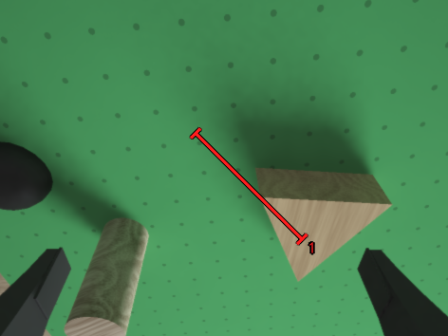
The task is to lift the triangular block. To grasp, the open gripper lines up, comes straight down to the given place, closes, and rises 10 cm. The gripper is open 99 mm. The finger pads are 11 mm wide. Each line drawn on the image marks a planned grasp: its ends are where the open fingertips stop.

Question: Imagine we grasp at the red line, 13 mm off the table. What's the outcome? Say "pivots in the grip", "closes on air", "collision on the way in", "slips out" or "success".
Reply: collision on the way in
